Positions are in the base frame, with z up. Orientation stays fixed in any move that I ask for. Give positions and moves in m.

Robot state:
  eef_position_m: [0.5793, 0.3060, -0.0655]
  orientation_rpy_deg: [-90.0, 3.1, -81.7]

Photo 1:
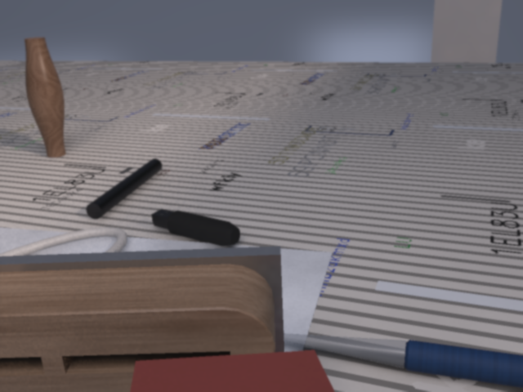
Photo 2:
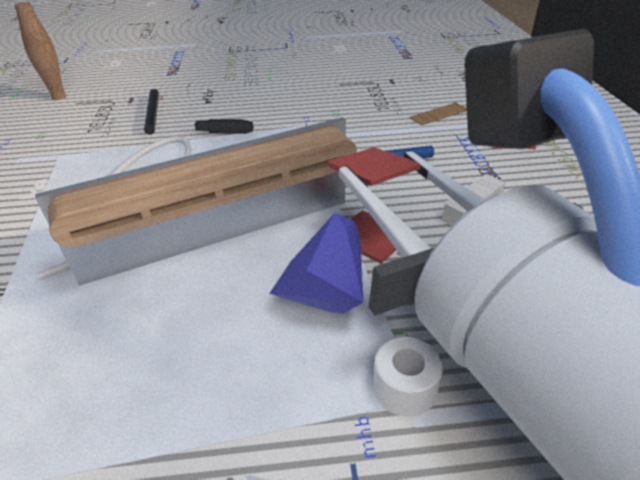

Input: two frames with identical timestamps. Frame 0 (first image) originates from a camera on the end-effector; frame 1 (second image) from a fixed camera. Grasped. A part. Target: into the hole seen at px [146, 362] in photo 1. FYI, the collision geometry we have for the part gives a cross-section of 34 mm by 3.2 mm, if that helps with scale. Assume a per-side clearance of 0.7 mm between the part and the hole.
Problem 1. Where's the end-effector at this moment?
[0.5793, 0.3060, -0.0655]
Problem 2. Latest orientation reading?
[-90.0, 3.1, -81.7]
